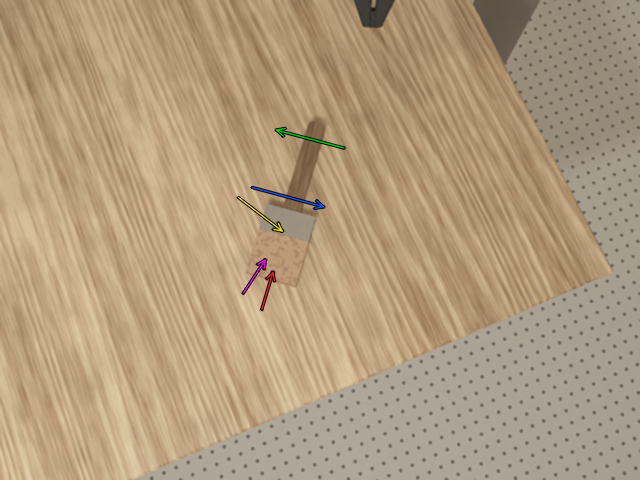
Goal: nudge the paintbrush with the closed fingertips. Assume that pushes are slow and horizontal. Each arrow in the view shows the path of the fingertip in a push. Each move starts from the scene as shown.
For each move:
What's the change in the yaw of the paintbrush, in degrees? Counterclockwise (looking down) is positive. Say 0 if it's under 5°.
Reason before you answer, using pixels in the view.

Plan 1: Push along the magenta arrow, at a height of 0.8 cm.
Center of mass: (290, 216)
Path: (243, 293) to (265, 260)
Looking along the push, its line passes 0.4 cm right of the center of mass.
That leaves almost no lever to turn it.
Answer: 0

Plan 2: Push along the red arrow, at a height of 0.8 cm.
Center of mass: (290, 216)
Path: (261, 309) to (272, 272)
The line of the push goes through the center of mass.
That leaves almost no lever to turn it.
Answer: 0
